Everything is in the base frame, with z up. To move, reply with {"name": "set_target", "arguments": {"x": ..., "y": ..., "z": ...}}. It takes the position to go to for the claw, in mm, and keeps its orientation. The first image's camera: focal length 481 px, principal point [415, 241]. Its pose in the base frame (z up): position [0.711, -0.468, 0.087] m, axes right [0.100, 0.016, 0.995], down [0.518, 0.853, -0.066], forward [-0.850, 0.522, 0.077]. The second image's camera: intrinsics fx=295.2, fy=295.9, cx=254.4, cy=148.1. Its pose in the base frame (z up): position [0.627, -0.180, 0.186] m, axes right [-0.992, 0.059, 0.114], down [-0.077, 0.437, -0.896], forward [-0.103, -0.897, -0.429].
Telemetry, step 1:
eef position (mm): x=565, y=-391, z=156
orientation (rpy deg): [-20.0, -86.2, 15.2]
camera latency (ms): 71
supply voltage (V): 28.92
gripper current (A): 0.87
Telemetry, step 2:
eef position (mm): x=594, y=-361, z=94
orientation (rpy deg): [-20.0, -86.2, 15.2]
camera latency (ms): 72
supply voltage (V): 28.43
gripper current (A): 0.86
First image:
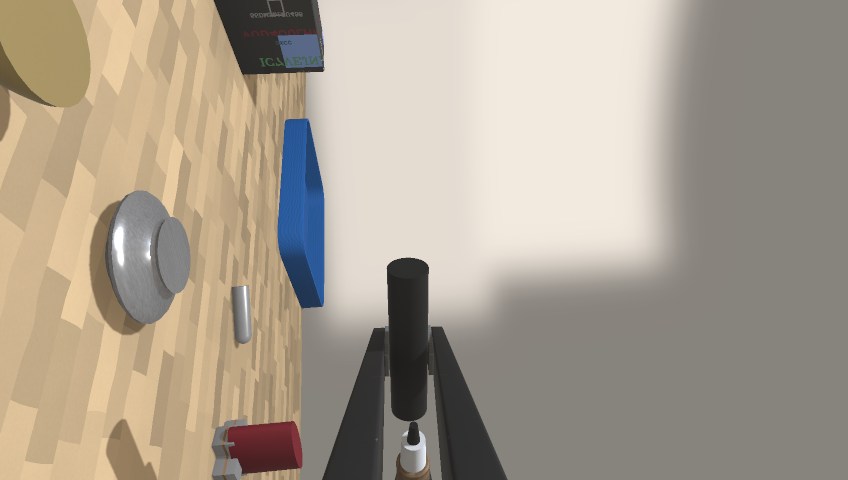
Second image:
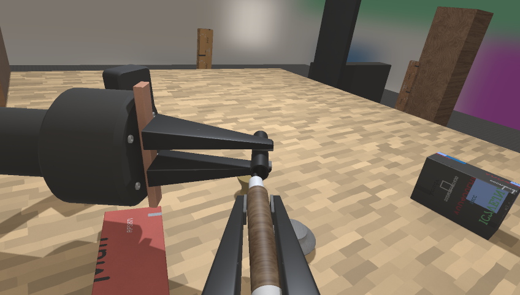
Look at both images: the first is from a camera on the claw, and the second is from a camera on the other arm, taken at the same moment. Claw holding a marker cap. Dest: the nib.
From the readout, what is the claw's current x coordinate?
594 mm

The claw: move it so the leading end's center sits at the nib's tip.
{"name": "set_target", "arguments": {"x": 597, "y": -356, "z": 95}}
